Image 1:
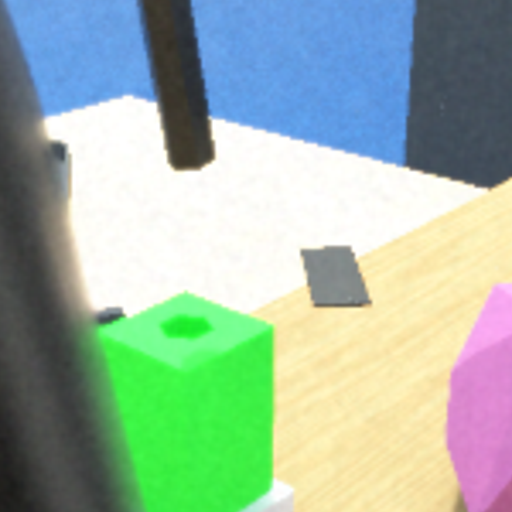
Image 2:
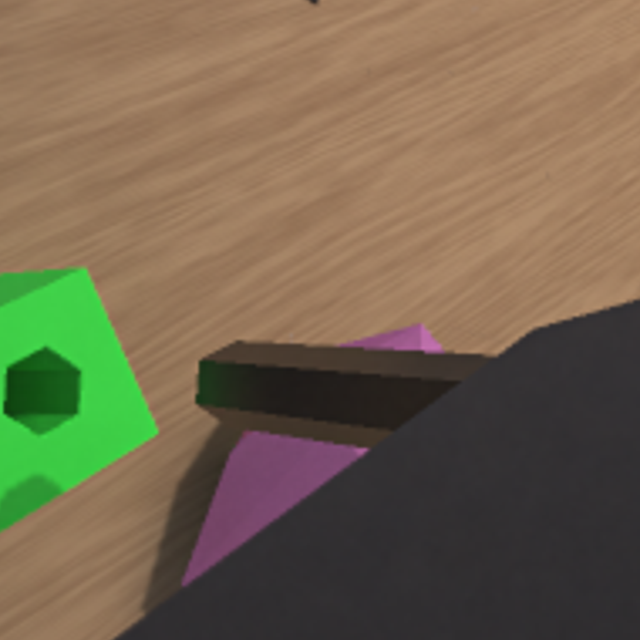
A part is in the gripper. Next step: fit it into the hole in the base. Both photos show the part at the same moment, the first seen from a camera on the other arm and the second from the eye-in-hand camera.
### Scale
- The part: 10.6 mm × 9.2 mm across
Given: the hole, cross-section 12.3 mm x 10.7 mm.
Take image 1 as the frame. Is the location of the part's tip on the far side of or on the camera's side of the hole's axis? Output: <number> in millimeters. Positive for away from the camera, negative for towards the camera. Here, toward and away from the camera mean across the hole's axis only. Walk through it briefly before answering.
Image 1: leading end at [192, 161], hole at [185, 326]
Image 2: leading end at [232, 383], hole at [43, 391]
Let g be the gap along the axis, d the offset away from image 1's camera, and s the offset to the right in image 1
s ≈ 2.1 mm
In image 1 it looks 33.8 mm out along the axis: 0.89 g + 0.46 d = 33.8
In image 2 it looks -1.5 mm across the axis (down is positive): -0.96 d + 0.28 s = -1.5
Solving: g = 36.9 mm, d = 2.2 mm
So: +2.2
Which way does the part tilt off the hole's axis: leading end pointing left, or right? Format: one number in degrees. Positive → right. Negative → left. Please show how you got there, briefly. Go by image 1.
Leading end at [192, 161]
30 mm back along its center line: [166, 18]
If it were straight, that would be at [188, 12]
The difference has a component of 22.3 px left
At about 5.25 px/mm, that's 22.3 / 5.25 = 4.2 mm
Its back end leans asin(4.2 / 30) = 8° that way, so its leading end points right
So: +8
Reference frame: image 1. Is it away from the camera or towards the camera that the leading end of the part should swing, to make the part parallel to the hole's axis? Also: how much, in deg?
Towards, 5°
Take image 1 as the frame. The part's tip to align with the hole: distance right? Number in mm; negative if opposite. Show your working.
Leading end at [192, 161], hole at [185, 326]
Gap along the axis ≈ 36.8 mm
Pushed straight in, it lands at [195, 321]
Its miss has a component of 9.9 px right
Scale that way ≈ 4.6 px/mm
Offset = 9.9 / 4.6 = 2.2 mm
So: -2.2
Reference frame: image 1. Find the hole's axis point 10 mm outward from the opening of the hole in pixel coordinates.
[184, 284]
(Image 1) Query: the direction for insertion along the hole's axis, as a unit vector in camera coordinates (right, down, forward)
[0.07, 0.90, 0.44]
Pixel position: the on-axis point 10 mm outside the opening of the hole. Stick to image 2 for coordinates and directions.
[85, 392]
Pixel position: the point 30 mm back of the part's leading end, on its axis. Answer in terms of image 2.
[374, 398]
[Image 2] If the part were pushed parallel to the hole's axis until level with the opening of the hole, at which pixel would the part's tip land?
[62, 381]
